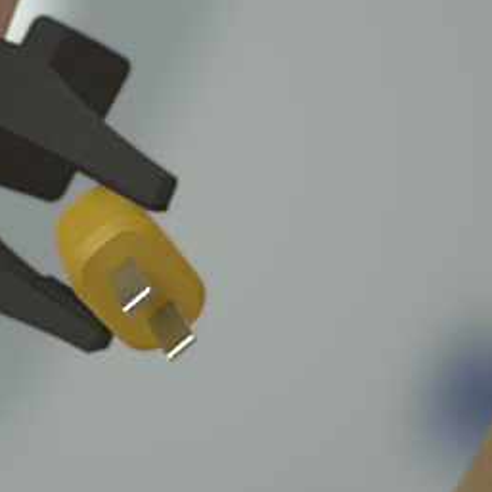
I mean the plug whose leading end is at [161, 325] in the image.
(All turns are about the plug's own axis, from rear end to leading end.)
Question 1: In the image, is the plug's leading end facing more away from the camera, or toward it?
toward

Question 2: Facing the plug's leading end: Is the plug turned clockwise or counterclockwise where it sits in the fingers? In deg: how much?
28° clockwise

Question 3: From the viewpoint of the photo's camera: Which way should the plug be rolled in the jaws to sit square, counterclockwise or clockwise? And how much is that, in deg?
28° counterclockwise
